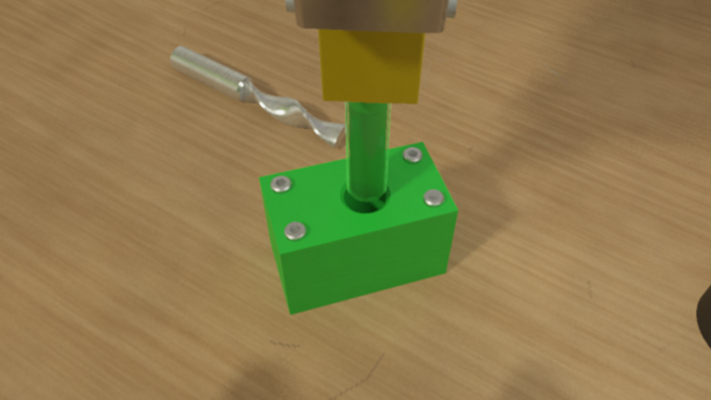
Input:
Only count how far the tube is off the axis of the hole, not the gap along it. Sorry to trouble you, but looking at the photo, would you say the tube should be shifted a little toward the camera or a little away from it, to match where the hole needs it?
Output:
toward
